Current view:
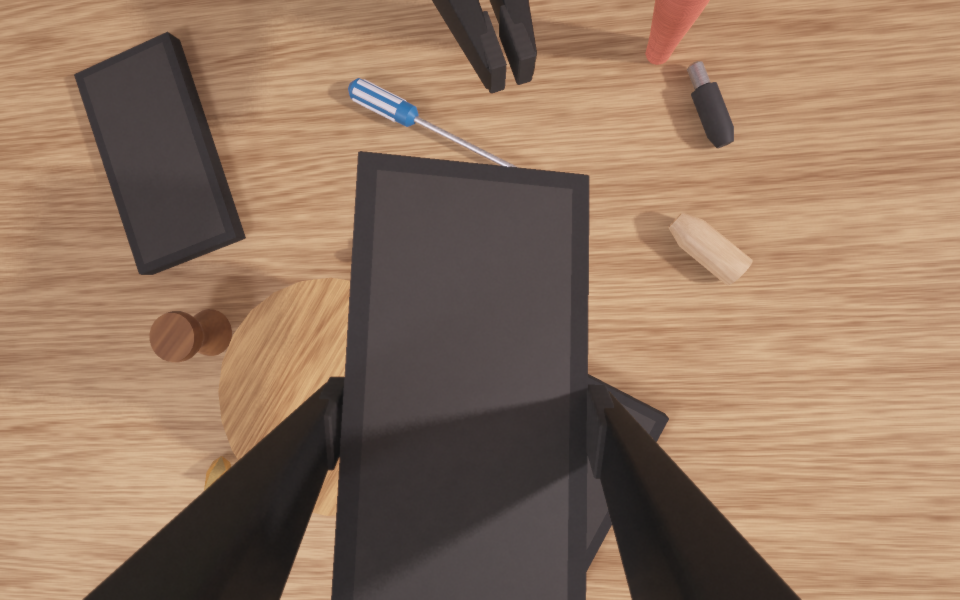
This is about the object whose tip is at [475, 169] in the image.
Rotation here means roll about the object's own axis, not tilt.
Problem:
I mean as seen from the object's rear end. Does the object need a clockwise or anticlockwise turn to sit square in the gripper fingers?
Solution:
Anticlockwise
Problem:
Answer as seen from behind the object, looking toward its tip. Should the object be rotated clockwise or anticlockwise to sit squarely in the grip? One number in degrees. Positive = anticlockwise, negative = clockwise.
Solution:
+11.0
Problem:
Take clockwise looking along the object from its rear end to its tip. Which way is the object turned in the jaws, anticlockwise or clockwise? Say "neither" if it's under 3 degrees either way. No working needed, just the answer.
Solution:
Clockwise
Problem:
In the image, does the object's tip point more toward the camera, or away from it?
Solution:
Away
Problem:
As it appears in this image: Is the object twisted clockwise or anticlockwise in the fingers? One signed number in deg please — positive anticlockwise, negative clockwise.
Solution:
-11.0
